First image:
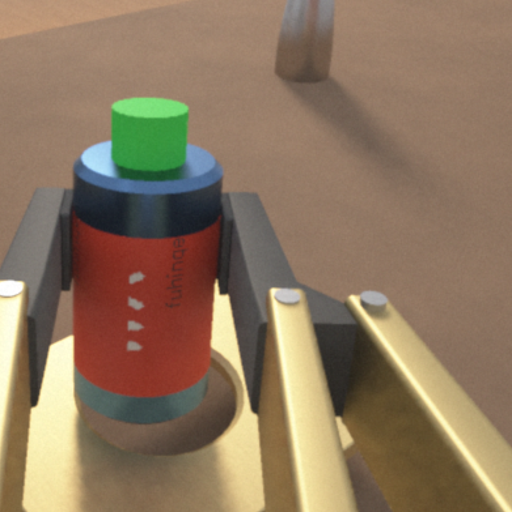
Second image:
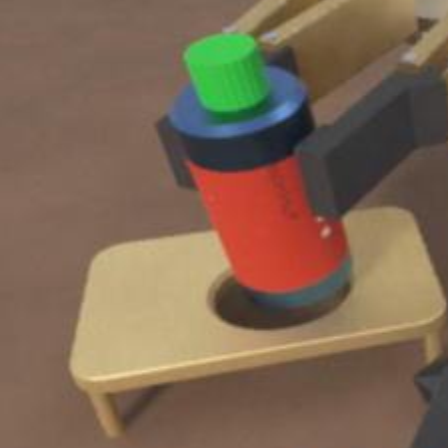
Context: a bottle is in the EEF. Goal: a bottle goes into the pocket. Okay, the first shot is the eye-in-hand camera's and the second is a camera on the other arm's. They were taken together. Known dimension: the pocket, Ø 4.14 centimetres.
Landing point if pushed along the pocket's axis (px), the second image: (300, 285)
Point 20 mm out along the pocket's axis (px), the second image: (269, 230)
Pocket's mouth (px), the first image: (158, 387)
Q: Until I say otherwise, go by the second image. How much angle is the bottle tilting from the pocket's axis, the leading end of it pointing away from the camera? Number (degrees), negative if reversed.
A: +6
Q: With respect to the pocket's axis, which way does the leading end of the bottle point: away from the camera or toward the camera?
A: Away
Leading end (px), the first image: (140, 385)
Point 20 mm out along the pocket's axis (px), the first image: (161, 327)
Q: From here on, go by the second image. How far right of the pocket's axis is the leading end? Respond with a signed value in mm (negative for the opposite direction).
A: +5.5
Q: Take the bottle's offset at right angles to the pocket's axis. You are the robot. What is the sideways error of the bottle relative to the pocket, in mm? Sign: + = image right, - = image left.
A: +5.5 mm
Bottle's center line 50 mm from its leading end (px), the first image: (146, 204)
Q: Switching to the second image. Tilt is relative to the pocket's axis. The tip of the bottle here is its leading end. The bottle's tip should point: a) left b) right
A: a
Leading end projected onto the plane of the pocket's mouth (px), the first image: (140, 395)
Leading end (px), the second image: (298, 276)
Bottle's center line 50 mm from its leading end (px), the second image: (249, 133)
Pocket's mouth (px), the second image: (282, 286)
